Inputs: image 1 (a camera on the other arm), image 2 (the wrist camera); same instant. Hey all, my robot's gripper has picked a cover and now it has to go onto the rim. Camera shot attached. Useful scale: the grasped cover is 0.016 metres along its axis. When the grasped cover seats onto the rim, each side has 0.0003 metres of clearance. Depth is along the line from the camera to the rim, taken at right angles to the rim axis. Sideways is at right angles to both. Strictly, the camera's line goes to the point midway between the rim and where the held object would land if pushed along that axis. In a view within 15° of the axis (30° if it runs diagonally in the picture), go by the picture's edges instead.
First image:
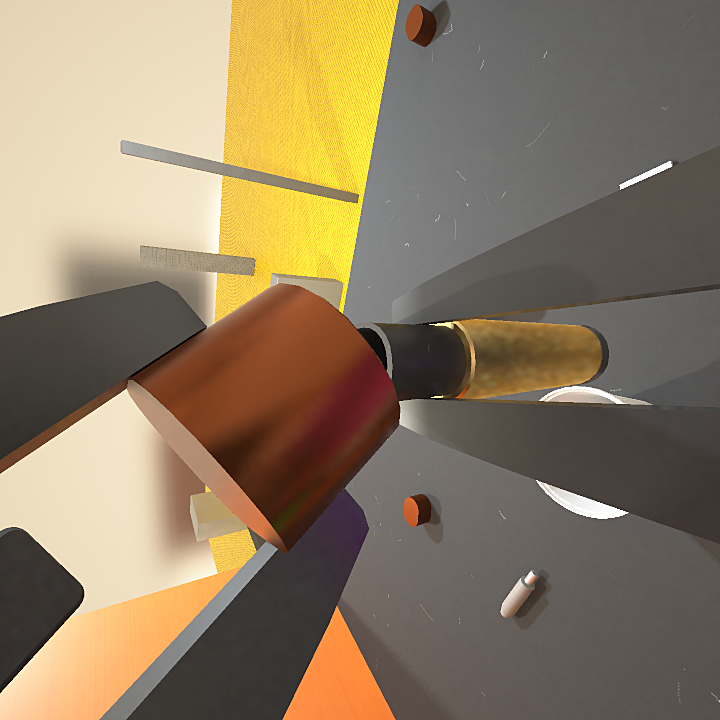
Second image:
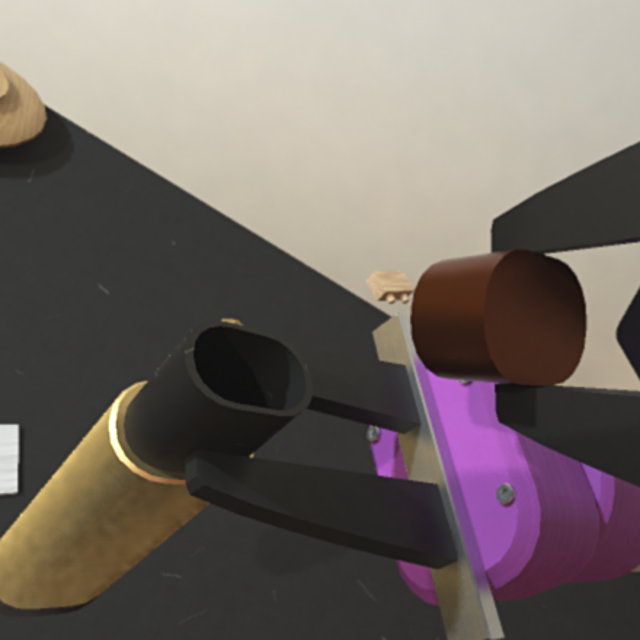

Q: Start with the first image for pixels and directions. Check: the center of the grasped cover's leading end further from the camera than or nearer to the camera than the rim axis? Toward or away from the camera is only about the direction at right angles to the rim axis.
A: nearer
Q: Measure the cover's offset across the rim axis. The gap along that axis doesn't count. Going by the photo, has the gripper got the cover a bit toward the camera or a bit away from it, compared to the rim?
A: A bit toward the camera, 26 mm.
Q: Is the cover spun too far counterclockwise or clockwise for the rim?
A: Counterclockwise
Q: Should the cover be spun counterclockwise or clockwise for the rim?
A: Clockwise
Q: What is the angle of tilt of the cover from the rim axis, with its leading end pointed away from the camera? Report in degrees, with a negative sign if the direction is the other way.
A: -1.6
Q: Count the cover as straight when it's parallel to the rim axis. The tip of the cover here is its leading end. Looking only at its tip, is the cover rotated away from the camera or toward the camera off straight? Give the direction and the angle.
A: Toward the camera, 1.6°
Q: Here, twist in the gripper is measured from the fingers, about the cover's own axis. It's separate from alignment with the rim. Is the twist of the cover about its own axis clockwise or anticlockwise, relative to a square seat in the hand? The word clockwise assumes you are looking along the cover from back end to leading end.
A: clockwise
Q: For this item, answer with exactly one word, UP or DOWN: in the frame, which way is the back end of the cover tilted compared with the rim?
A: DOWN
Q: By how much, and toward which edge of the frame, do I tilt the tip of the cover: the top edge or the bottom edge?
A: 34.0° toward the bottom edge
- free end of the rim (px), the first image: [354, 364]
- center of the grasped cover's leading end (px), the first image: [312, 370]
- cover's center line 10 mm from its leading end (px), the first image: [247, 425]
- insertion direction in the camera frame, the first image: [0.79, -0.04, 0.61]
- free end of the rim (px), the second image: [253, 367]
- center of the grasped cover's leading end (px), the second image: [466, 321]
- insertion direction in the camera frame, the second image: [-0.68, 0.55, 0.48]
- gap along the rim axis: 27 mm
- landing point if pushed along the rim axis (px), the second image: [372, 395]
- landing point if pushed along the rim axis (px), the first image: [454, 363]
